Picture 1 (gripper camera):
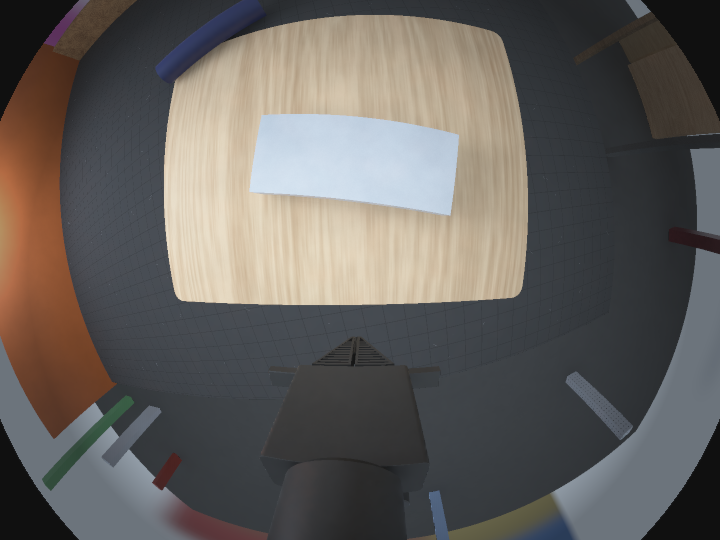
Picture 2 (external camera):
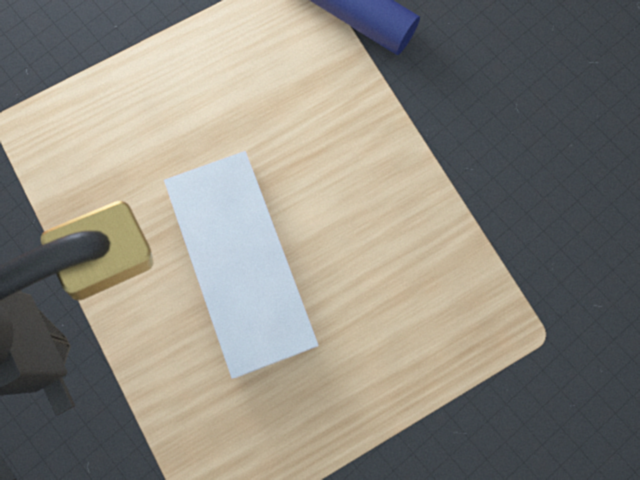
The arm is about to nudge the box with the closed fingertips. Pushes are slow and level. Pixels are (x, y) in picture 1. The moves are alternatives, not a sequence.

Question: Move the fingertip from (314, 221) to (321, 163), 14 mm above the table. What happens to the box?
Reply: It slides, and turns clockwise by about 20° (seen from above).

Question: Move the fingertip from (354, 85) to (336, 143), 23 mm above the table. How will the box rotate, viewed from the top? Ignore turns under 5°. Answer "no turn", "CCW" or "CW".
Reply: CCW

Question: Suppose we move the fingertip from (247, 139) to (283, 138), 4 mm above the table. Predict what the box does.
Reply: It slides along with almost no turn.

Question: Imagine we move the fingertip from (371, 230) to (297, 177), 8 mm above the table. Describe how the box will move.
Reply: It slides, and turns clockwise by about 15° (seen from above).

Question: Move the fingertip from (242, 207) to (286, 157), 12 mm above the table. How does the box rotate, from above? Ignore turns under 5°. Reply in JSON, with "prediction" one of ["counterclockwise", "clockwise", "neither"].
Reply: {"prediction": "clockwise"}

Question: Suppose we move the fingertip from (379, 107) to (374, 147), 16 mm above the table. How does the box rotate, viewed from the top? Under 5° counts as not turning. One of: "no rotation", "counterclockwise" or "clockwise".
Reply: clockwise
